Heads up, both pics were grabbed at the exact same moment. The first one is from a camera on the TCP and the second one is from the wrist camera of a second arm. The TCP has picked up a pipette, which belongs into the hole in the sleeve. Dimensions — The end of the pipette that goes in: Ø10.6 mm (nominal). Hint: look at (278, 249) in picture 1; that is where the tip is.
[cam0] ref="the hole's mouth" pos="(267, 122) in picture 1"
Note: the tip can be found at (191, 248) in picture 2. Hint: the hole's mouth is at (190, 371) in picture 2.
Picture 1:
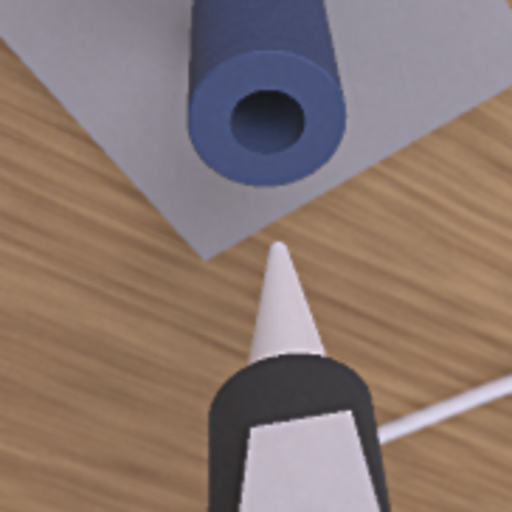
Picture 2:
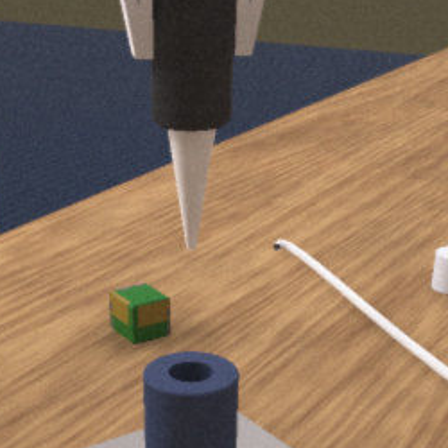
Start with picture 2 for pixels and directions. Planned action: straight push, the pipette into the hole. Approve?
Yes. It's lined up and straight, so guide it straight in.
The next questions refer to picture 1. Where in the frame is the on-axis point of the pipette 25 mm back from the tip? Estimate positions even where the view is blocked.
(289, 390)
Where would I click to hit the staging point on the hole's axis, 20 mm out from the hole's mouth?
(274, 197)
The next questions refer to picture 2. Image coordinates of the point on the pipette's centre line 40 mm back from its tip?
(192, 62)
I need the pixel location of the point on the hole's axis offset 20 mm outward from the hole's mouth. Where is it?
(191, 295)
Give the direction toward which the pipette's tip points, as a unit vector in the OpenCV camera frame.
[0.01, 0.86, 0.51]
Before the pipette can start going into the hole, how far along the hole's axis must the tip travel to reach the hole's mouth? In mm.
31.6 mm
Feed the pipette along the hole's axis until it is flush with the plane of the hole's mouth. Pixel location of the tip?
(191, 371)
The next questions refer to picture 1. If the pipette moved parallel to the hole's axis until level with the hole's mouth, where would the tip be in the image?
(267, 122)
